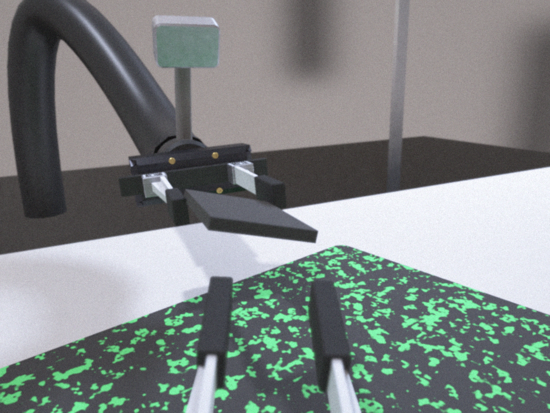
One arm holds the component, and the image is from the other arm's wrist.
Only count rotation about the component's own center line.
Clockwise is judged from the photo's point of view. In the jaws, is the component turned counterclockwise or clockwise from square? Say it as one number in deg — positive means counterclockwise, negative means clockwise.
-18

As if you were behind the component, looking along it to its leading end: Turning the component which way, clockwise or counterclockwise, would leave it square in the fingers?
clockwise

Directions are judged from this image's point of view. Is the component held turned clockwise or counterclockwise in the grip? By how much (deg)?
18° clockwise
